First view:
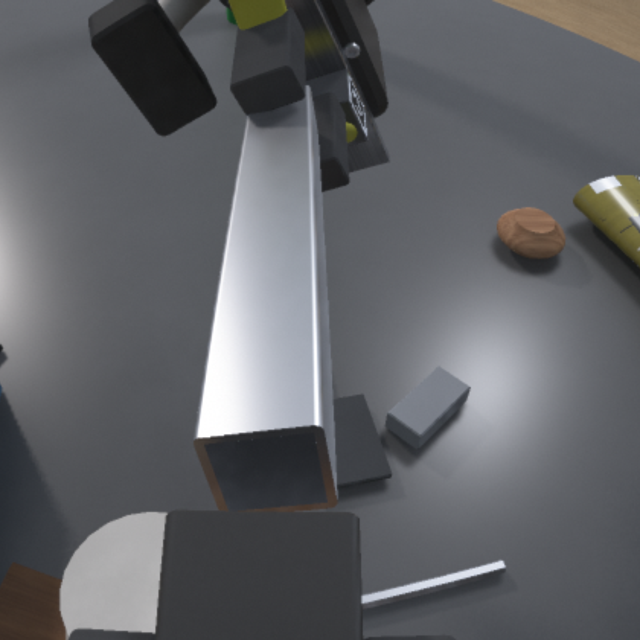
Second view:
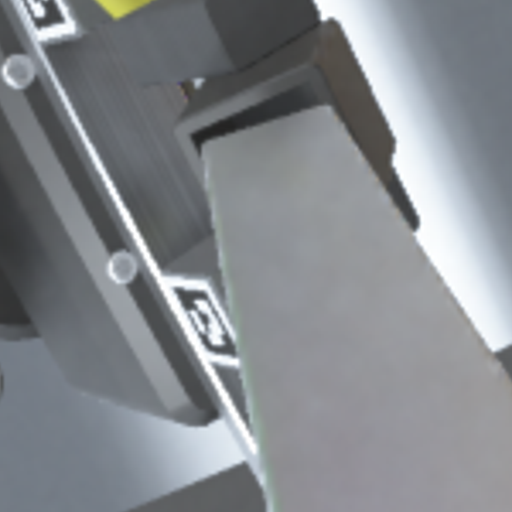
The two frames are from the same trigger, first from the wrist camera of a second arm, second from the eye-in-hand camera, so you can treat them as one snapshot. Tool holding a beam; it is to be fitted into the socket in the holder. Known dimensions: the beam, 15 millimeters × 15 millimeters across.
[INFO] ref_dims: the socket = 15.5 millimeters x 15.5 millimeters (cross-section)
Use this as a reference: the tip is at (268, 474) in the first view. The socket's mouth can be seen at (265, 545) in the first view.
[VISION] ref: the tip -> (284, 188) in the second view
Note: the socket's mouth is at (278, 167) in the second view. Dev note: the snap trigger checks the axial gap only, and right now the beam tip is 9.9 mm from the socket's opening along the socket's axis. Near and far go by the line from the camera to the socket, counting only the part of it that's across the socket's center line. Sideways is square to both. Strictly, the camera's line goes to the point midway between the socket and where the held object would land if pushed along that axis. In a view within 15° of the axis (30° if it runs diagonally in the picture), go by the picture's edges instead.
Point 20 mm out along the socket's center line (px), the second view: (253, 228)
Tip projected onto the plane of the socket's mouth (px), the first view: (266, 552)
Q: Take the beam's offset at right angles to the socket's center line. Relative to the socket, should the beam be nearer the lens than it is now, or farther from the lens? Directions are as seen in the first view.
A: Nearer
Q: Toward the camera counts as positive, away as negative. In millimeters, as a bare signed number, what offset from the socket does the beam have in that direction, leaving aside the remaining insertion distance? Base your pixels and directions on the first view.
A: -2
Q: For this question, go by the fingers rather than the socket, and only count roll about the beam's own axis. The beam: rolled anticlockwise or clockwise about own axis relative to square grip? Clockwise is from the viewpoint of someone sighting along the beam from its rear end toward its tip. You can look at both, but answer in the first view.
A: Anticlockwise
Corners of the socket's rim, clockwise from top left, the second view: (188, 134), (309, 80), (368, 200), (248, 251)
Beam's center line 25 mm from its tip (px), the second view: (308, 249)
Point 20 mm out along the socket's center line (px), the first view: (269, 393)
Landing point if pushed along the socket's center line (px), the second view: (295, 160)
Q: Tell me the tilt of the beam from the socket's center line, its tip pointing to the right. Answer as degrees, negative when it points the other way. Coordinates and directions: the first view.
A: -1
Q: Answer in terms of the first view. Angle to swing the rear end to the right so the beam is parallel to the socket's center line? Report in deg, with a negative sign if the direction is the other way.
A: -1
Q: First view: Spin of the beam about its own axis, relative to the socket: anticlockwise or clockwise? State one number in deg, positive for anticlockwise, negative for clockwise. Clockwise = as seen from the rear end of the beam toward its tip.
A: -9
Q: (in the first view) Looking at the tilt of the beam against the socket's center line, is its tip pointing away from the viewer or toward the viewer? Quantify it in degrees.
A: 13° toward
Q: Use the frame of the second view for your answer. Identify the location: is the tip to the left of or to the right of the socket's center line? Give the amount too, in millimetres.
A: 2 mm right
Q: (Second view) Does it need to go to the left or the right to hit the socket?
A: left
